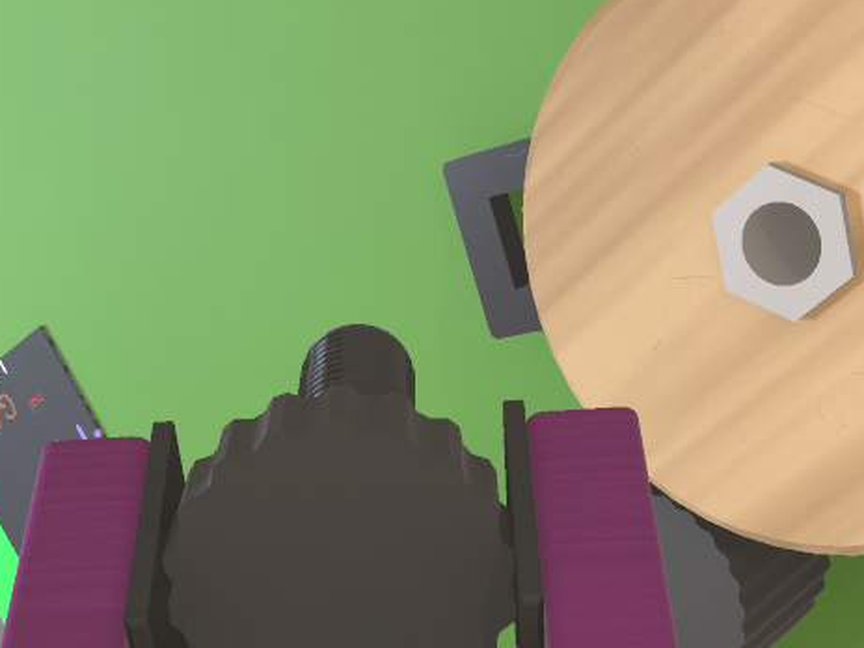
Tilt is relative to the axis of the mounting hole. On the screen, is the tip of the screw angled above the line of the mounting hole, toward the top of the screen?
Yes

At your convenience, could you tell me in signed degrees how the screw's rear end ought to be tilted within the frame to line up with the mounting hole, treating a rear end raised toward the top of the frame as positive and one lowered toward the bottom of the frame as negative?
+18.4°

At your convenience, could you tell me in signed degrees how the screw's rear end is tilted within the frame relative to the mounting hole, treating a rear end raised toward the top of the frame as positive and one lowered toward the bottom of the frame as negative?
-18.4°

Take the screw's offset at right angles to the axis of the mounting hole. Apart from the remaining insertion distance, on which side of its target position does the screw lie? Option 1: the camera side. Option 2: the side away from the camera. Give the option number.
1

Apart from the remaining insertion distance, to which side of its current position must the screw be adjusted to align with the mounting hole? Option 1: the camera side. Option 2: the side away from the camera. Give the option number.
2

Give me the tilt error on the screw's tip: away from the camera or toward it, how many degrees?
Away from the camera, 29.8°

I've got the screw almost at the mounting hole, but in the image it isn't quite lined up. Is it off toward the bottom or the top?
top

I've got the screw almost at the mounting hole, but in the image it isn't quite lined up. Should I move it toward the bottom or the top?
bottom
